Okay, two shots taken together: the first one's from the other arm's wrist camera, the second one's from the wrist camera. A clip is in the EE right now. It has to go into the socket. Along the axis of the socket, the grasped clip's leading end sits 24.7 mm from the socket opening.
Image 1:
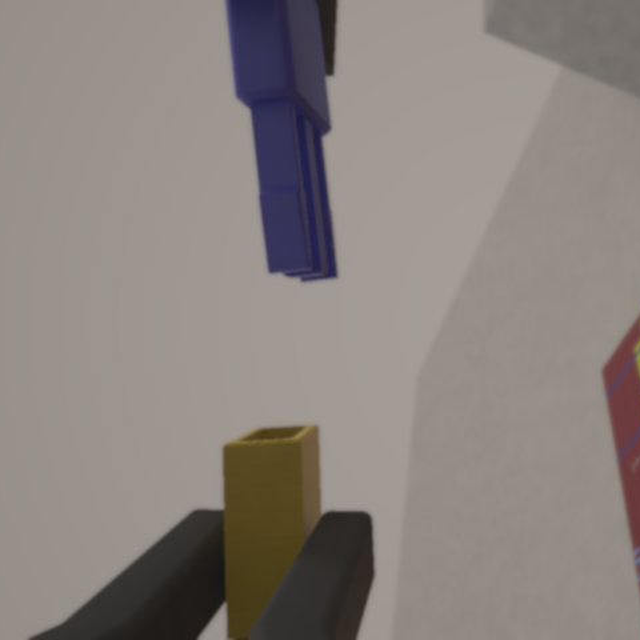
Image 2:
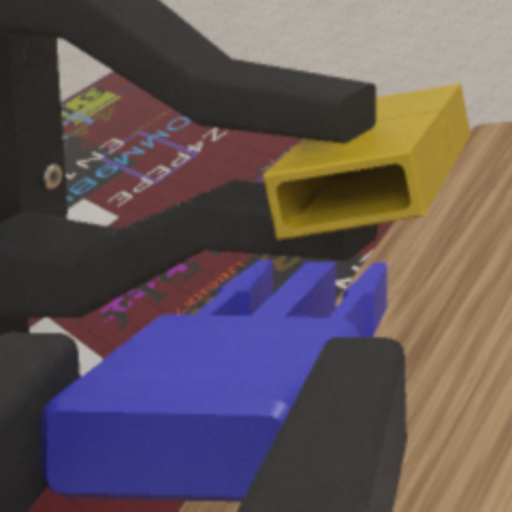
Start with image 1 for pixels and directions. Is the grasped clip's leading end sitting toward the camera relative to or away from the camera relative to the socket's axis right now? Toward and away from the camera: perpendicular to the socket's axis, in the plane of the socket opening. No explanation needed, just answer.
away
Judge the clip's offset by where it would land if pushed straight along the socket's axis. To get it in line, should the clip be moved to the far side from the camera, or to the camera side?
To the camera side, 1.9 mm.
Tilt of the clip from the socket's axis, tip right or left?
right
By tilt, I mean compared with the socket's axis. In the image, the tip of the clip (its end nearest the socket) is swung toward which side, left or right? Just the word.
right
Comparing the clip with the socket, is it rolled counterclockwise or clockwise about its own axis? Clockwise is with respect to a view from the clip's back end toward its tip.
clockwise
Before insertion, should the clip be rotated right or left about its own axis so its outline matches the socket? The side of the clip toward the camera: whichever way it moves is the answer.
right
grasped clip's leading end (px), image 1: x=305, y=275
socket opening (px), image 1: x=276, y=432
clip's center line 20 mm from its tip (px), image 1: x=292, y=154
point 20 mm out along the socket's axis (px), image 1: x=272, y=304
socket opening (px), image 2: x=343, y=196
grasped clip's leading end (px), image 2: x=322, y=284
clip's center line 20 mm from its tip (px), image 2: x=273, y=337
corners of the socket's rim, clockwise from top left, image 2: x=274, y=183, x=403, y=161, x=412, y=208, x=284, y=229
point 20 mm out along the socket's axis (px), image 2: x=306, y=240
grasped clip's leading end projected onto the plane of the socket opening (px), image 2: x=366, y=223
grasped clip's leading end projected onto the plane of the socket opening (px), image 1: x=310, y=429
